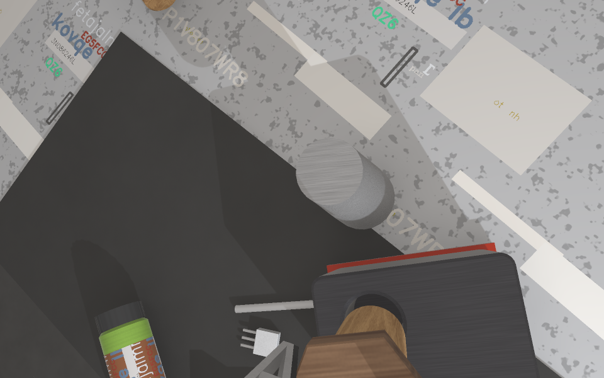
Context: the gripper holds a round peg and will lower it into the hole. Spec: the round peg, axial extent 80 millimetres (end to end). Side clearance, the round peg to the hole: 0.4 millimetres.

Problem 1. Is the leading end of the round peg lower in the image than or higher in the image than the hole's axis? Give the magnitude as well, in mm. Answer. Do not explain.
Lower, 0.8 mm
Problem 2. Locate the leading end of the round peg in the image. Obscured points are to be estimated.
x=372, y=338
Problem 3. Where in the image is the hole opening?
x=372, y=324
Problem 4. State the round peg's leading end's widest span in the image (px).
60 px
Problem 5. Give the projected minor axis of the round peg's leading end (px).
56 px
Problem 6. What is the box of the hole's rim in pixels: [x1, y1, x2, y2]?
[343, 294, 402, 354]
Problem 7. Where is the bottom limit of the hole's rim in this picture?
x=373, y=354
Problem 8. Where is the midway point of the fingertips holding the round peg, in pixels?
x=351, y=376
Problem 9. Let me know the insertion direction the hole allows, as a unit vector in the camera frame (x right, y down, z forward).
[0.25, 0.11, 0.96]
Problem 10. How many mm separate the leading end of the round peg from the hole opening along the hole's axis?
Can't tell exactly from nearly end-on: about 11 to 35 mm. A look from the side would help.
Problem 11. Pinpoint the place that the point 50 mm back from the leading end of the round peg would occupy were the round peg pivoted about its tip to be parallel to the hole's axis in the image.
x=357, y=372
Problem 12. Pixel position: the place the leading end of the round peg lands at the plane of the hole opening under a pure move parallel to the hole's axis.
x=377, y=326
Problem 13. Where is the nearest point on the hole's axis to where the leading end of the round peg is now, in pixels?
x=367, y=335
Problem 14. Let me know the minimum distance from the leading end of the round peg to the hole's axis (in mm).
2.3 mm
